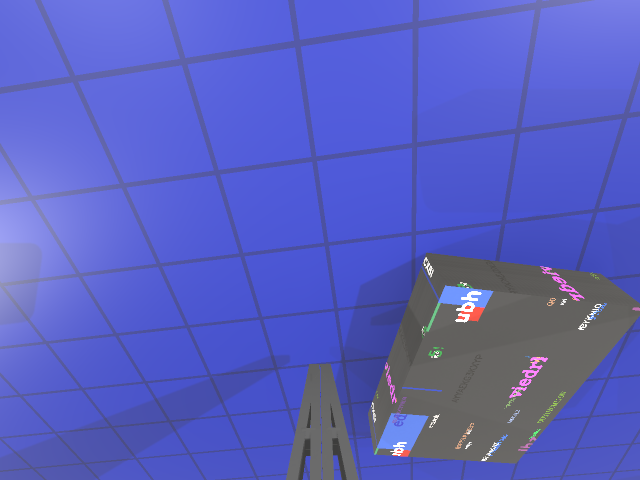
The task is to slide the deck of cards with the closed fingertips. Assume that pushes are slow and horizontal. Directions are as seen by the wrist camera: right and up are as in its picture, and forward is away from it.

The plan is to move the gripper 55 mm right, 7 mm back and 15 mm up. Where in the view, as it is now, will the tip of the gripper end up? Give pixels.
(477, 333)

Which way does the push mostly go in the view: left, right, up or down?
right

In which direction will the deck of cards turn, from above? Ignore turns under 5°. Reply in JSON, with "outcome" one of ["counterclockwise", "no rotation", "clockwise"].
{"outcome": "clockwise"}
